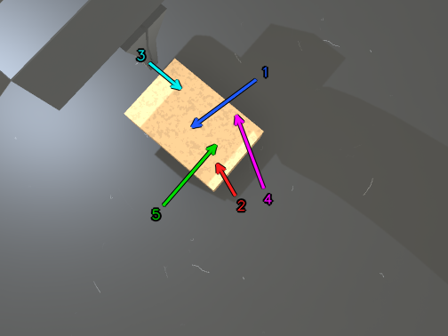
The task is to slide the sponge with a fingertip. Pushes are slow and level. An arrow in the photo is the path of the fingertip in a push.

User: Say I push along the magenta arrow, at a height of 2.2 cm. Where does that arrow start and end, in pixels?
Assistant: From [263, 187] to [236, 116]

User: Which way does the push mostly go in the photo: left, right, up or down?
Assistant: up

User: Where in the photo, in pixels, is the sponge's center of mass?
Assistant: [194, 126]

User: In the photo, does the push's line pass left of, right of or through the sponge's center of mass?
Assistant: Right of it

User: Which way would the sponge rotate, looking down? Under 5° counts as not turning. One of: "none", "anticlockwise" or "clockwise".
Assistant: anticlockwise
